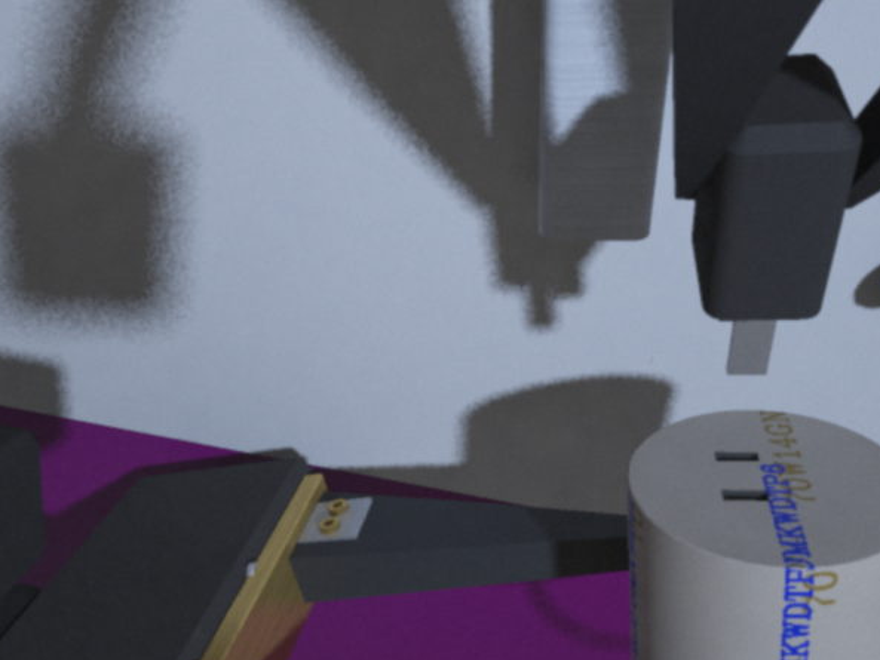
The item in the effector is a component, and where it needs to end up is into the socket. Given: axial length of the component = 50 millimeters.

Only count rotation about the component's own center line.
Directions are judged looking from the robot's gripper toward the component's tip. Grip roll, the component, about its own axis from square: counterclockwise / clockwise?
Clockwise
